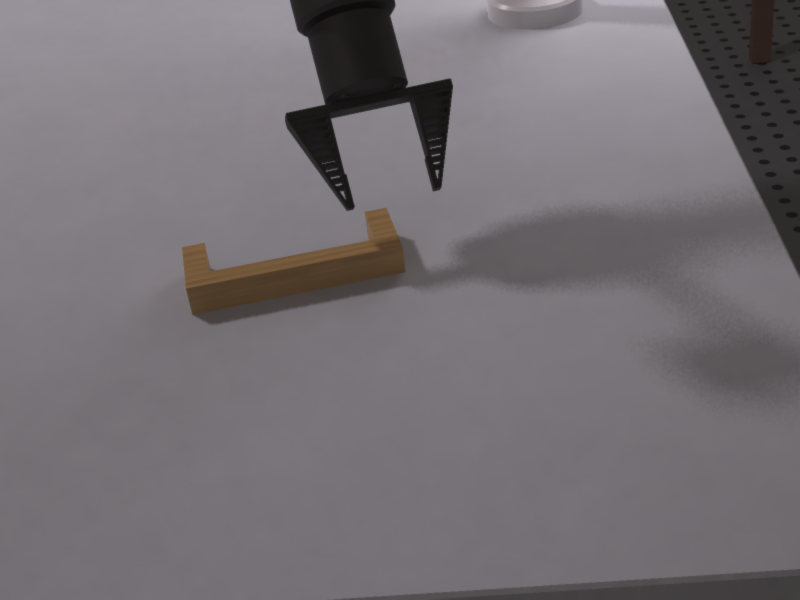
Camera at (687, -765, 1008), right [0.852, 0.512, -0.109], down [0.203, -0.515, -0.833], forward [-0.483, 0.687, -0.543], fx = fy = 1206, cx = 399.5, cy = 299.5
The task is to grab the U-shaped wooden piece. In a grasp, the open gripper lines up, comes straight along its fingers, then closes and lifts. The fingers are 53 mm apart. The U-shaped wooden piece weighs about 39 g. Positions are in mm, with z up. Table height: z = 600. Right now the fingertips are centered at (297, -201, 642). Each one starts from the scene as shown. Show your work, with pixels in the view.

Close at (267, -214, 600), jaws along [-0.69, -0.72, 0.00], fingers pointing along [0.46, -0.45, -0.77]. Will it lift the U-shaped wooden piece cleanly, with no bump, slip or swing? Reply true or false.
Open fingertips: (314, 265) and (391, 247)
Their height above the table: 0 mm
Way in: a finger hits the U-shaped wooden piece at (381, 208).
Answer: false

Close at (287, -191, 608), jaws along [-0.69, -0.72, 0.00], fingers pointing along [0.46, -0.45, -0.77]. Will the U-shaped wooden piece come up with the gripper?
Open fingertips: (356, 242) and (432, 224)
Their height above the table: 8 mm
Way in: clear.
The fingers overlap it by 18 mm from their tips.
Width at the pads: 16 mm
Once gripped, the pads press on it head-on.
Weight: about 39 g
Center of mass: (294, 266)
The pads can hold that.
Answer: Yes.

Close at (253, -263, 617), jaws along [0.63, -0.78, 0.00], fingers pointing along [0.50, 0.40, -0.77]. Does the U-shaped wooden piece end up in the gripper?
Open fingertips: (286, 245) and (291, 287)
Their height above the table: 17 mm
Way in: clear.
The fingers overlap it by 7 mm from their tips.
Width at the pads: 15 mm
Once gripped, the pads press on it head-on.
Weight: about 39 g
Center of mass: (294, 266)
The pads can hold that.
Answer: Yes.

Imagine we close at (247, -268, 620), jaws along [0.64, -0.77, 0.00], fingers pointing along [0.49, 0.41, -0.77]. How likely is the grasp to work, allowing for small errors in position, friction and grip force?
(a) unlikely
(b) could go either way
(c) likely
Open fingertips: (274, 243) and (279, 285)
Their height above the table: 20 mm
Way in: clear.
The fingers overlap it by 3 mm from their tips.
Width at the pads: 14 mm
Once gripped, the pads press on it head-on.
Weight: about 39 g
Center of mass: (294, 266)
The pads can hold that.
Answer: c

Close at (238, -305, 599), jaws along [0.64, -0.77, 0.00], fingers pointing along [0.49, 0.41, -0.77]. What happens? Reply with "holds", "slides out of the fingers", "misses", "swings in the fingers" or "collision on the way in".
Open fingertips: (234, 297) and (237, 343)
Their height above the table: -1 mm
Way in: a finger hits the U-shaped wooden piece at (193, 275).
Answer: collision on the way in
